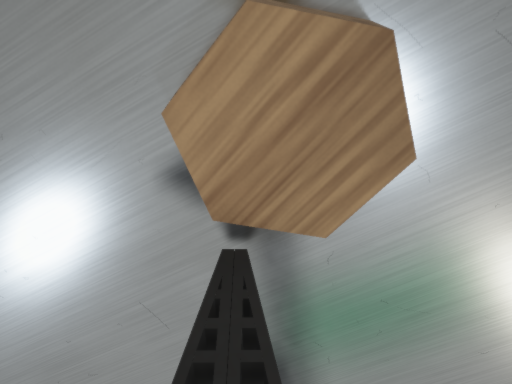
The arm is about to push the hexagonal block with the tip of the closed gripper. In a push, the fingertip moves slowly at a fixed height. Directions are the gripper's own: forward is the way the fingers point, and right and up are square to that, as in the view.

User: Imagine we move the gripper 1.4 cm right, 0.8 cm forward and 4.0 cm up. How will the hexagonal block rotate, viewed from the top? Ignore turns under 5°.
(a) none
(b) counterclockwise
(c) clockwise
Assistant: a

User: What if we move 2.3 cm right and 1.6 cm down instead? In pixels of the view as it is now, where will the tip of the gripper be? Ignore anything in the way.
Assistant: (299, 286)

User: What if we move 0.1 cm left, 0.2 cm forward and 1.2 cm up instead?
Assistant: (231, 232)

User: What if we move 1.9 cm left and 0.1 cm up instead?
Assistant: (182, 260)
